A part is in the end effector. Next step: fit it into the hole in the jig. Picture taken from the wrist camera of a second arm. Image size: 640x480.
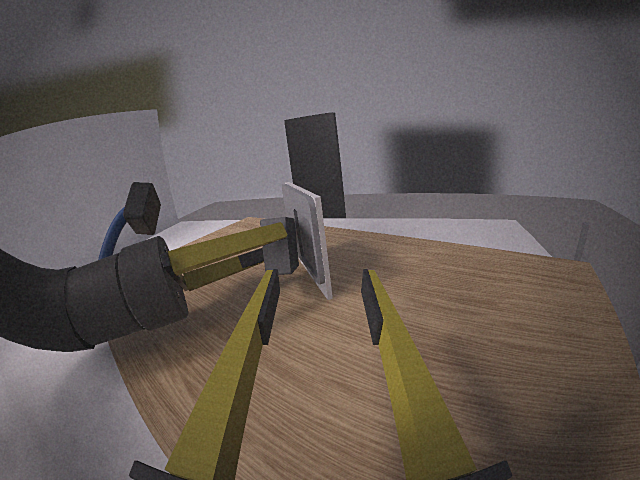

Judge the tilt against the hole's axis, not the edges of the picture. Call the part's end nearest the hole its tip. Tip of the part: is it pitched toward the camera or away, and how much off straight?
Toward, 20°
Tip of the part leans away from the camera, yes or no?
No
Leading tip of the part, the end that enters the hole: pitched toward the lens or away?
Toward the lens
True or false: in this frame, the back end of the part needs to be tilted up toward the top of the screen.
False
